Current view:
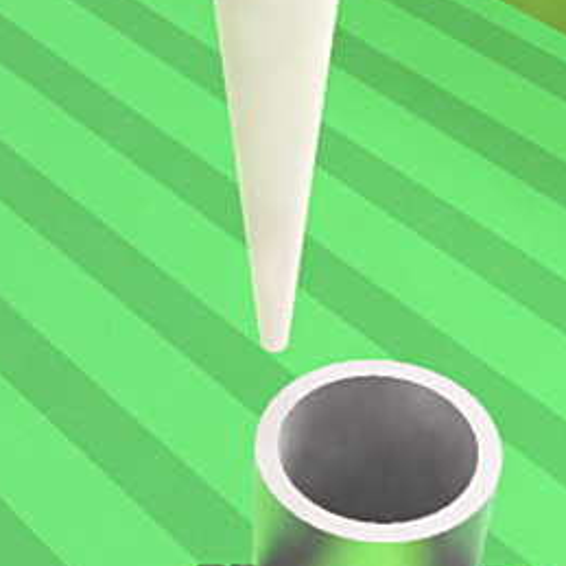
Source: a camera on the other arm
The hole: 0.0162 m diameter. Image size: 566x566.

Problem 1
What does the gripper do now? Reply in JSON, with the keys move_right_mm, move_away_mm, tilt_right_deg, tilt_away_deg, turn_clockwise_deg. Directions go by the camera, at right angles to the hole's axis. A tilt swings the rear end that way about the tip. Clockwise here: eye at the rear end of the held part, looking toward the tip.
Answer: {"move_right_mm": 9.2, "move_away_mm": -9.5, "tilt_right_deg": 1, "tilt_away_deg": 0, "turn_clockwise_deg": 0}
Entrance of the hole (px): (377, 446)
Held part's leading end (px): (273, 342)
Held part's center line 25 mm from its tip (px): (275, 85)
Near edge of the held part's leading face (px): (272, 351)
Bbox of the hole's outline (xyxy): [278, 375, 478, 523]
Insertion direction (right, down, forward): [0.01, 0.61, 0.79]
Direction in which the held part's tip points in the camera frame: [0.04, 0.61, 0.79]
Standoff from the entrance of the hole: 2 mm
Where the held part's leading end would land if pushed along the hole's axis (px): (273, 356)
